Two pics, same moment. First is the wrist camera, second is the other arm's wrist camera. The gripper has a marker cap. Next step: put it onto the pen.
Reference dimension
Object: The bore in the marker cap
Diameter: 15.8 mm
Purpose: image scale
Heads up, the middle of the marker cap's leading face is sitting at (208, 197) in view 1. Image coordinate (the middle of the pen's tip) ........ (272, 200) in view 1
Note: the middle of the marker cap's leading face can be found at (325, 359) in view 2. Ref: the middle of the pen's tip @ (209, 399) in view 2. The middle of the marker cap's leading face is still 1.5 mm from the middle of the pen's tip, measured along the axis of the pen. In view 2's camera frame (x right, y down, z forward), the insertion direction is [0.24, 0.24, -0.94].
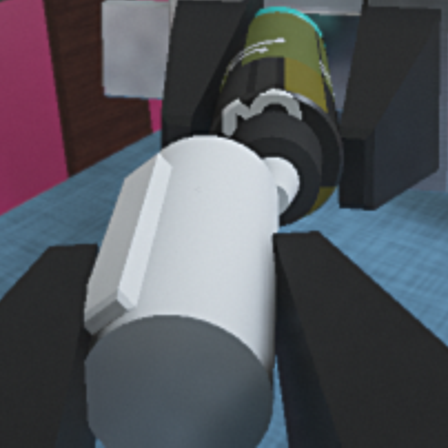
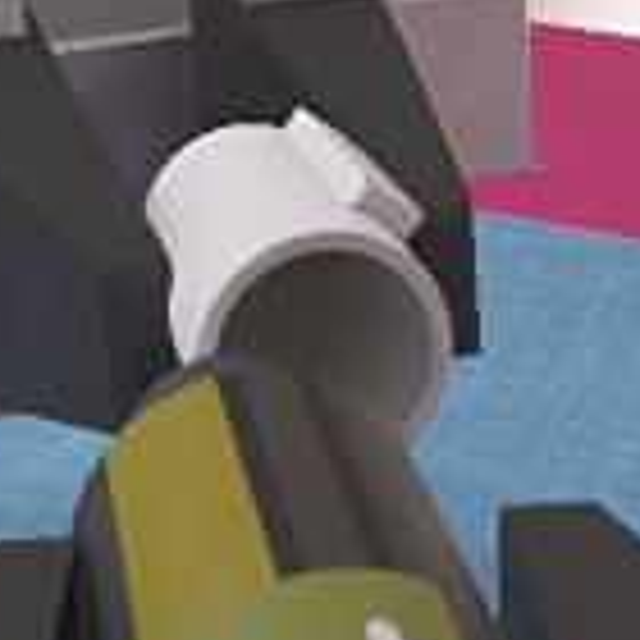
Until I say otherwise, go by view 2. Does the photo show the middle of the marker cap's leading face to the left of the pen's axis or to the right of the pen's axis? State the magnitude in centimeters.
0.84 cm right

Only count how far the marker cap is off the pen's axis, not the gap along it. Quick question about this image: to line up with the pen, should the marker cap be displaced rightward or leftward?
It should be displaced leftward.

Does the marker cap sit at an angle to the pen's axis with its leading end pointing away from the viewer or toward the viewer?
Toward

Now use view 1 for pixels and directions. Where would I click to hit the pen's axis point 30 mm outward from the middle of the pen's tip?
(266, 331)

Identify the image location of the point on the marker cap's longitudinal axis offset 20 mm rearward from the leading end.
(191, 301)

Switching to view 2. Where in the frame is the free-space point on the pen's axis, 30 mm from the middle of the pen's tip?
(153, 216)

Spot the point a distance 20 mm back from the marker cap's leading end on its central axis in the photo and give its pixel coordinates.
(273, 273)

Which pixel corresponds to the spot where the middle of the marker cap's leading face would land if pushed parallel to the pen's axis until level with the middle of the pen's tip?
(330, 370)

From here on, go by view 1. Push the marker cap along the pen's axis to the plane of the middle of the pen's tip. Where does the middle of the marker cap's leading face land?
(209, 193)
